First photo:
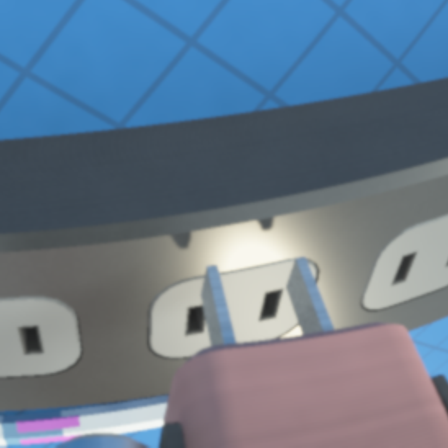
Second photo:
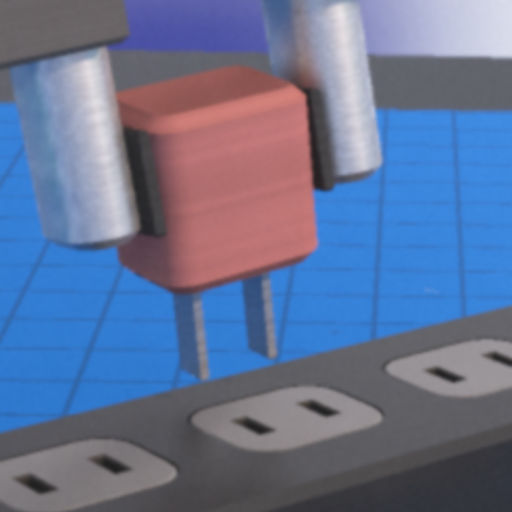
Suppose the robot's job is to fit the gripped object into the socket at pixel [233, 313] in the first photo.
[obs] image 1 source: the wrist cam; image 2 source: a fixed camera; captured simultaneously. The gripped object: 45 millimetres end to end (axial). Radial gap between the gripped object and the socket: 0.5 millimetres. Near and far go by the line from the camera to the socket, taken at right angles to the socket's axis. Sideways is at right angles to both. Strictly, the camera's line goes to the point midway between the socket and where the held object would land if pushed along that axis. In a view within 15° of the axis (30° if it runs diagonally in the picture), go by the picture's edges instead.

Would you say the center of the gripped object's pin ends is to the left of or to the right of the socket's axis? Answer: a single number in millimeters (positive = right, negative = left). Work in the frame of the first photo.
4.7
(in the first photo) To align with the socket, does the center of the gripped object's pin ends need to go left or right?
left
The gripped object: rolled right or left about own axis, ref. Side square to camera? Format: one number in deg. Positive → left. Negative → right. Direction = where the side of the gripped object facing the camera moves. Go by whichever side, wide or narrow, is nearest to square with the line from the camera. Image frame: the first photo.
-21
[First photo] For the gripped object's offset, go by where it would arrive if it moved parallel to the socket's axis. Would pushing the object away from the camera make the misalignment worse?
No
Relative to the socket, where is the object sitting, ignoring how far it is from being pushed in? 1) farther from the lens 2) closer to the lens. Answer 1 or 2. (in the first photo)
2
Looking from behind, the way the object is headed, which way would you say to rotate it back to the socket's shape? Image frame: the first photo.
Counterclockwise.
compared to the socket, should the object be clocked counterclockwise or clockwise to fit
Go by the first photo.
counterclockwise
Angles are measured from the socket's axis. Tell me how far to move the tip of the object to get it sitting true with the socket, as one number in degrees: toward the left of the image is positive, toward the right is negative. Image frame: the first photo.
5°
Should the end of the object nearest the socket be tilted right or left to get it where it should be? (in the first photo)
left
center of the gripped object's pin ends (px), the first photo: [252, 274]
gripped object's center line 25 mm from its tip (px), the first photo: [297, 428]
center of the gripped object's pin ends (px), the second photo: [229, 364]
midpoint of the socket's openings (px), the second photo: [286, 416]
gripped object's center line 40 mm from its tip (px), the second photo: [204, 121]
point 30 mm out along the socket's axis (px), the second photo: [283, 230]
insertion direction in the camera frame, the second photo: [-0.02, 0.90, 0.43]
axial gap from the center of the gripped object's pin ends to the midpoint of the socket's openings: 4.5 mm
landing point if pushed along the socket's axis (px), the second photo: [230, 391]
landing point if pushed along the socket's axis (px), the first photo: [243, 252]
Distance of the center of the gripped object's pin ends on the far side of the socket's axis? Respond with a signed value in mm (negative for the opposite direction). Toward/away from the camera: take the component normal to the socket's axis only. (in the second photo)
11.9
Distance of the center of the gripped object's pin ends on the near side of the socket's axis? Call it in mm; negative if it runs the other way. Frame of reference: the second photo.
-11.9
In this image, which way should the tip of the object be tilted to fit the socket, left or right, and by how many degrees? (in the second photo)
Left, 4 degrees
